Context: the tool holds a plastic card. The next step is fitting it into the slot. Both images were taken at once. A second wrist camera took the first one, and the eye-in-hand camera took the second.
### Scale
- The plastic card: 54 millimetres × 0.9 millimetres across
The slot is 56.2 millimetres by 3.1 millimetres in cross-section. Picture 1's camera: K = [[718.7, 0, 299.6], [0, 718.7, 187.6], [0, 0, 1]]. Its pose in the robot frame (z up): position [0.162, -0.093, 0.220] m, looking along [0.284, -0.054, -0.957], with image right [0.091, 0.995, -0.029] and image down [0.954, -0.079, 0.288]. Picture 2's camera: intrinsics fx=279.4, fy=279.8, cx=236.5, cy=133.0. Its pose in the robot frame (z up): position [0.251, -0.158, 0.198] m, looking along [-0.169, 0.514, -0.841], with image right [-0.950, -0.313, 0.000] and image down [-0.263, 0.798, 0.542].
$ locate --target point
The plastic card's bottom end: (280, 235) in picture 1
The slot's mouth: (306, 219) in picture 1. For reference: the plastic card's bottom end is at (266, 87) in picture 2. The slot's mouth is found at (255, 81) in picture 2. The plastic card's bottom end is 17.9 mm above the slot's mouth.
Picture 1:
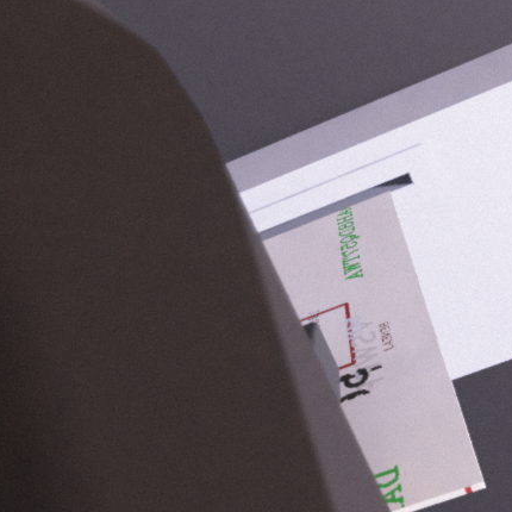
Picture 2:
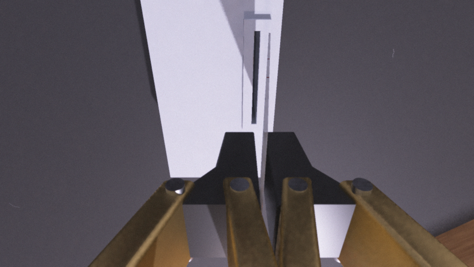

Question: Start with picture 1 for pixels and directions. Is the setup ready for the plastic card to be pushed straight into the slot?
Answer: No. Tilt the plastic card's tail end 3° to the left and 6° nearer to the camera, pivoting on its tip. Shift the plastic card 5.9 mm to the right and 1.8 mm further from the camera. Then guide it straight in.
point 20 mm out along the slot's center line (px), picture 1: (305, 249)
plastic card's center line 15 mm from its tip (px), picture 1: (279, 267)
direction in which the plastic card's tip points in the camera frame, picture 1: [-0.01, -0.38, 0.92]
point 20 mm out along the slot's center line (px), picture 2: (257, 96)
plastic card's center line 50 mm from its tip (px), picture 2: (263, 142)
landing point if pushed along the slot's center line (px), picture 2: (263, 74)
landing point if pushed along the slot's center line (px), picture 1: (284, 210)

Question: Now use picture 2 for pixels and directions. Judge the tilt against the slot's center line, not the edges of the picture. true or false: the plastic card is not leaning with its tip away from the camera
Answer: false

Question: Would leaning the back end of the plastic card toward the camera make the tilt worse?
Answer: Yes
